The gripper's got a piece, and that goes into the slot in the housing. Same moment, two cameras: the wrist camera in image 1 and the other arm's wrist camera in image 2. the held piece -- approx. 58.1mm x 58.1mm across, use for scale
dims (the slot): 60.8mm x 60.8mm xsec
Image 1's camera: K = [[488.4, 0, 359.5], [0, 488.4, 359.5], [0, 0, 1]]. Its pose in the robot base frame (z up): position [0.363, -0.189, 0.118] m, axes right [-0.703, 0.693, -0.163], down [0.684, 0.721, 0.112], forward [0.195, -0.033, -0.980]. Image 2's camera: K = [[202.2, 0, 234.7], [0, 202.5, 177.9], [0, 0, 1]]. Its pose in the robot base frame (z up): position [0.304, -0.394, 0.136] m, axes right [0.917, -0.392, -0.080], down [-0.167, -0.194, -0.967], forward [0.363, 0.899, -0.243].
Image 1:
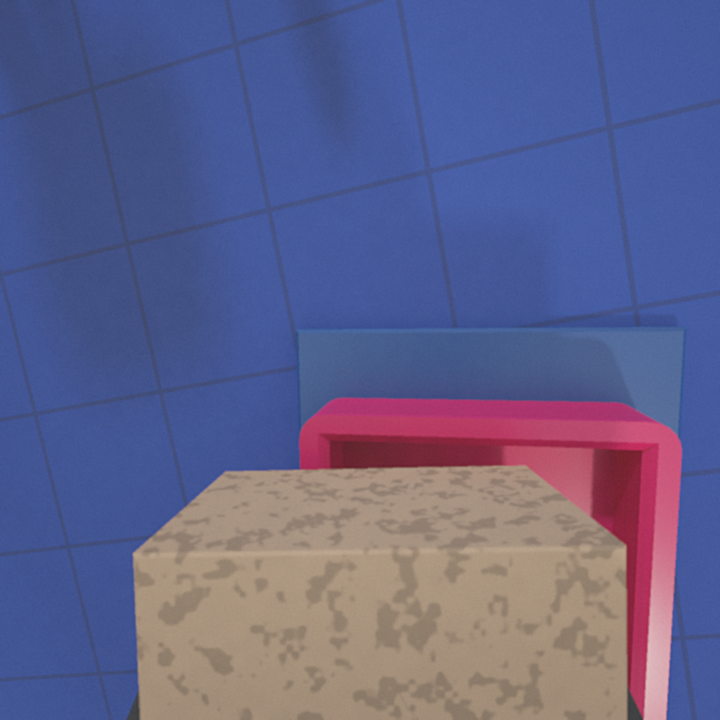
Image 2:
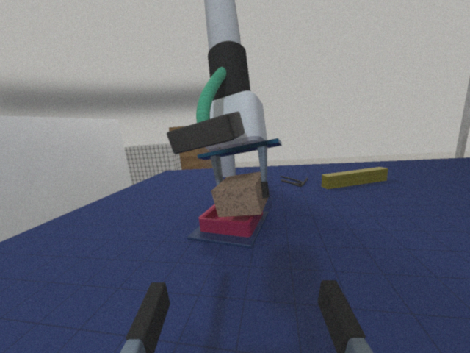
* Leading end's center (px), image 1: (378, 614)
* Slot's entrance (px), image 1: (476, 594)
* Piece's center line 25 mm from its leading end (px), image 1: (380, 710)
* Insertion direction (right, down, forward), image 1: [0.16, -0.11, 0.98]
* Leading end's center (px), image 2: (245, 205)
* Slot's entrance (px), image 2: (232, 209)
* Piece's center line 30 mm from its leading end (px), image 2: (240, 185)
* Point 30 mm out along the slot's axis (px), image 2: (230, 189)
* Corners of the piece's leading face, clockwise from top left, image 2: (233, 199), (269, 195), (261, 214), (218, 217)
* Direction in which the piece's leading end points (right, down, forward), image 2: [0.24, 0.94, 0.26]
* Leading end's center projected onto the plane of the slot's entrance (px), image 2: (245, 210)
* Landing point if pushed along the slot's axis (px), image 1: (382, 595)
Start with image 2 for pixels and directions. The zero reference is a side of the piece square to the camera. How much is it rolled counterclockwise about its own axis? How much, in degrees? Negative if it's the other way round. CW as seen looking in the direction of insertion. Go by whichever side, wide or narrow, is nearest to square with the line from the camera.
-22.1
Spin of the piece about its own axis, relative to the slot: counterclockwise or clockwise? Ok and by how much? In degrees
Counterclockwise, 1.1°
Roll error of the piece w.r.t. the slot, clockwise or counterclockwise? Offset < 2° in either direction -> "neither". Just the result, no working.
neither
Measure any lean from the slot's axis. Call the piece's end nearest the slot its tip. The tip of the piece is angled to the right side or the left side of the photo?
It is angled to the right side.
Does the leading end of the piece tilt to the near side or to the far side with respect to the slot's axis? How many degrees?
Far side, 1.1°
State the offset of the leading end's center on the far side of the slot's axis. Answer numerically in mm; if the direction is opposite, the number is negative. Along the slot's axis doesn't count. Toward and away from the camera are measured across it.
-5
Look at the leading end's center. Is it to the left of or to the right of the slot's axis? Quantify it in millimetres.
Right, 19 mm
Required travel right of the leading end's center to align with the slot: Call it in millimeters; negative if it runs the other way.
-19
